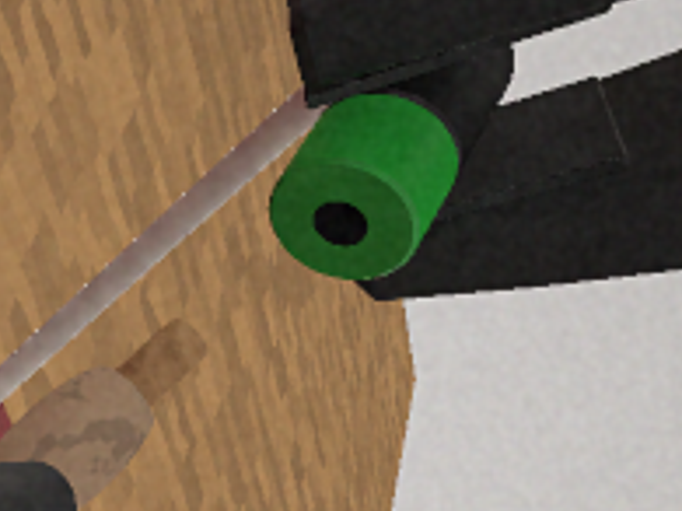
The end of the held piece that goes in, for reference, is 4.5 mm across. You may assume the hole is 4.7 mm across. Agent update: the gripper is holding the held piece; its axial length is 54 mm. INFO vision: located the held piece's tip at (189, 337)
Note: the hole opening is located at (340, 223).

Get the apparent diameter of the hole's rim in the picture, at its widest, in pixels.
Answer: 57 px
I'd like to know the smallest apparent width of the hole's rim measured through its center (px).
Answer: 43 px
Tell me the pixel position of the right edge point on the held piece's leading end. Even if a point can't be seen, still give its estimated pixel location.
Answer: (207, 354)
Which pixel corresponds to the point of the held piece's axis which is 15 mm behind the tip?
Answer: (66, 449)
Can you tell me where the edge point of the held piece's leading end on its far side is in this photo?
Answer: (185, 347)
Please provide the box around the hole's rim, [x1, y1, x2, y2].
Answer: [312, 200, 368, 246]
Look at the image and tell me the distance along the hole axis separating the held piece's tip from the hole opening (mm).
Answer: 11 mm
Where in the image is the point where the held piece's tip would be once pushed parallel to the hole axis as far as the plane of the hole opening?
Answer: (240, 258)
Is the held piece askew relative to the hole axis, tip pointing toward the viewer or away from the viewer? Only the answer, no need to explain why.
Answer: toward
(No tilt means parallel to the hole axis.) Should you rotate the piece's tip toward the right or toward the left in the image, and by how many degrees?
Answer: Toward the left, 15°
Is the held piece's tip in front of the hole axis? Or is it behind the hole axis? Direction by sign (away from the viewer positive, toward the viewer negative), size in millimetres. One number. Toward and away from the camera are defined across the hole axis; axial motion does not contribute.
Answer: 9
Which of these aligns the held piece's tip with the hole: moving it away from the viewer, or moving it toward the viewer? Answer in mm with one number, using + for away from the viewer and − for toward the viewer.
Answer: -9
